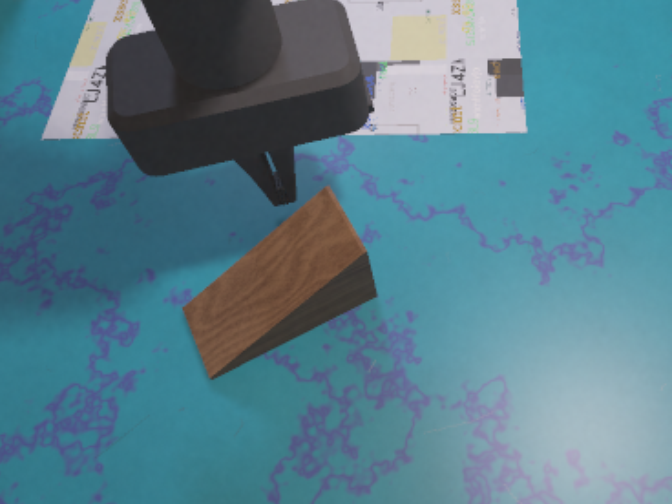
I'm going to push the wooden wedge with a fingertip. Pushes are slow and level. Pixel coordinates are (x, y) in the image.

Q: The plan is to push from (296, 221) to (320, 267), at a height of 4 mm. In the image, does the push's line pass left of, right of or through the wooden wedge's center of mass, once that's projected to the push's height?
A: Right of it

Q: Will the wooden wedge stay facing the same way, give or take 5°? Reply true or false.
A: false
